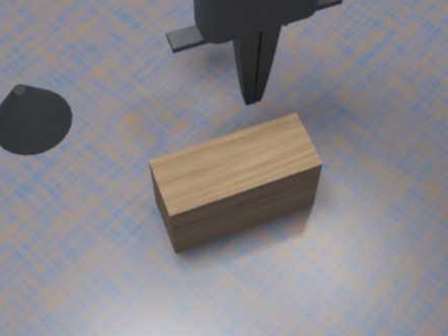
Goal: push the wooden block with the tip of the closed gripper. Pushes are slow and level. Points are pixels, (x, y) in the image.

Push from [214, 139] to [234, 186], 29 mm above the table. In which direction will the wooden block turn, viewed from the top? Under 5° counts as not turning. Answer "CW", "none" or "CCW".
none
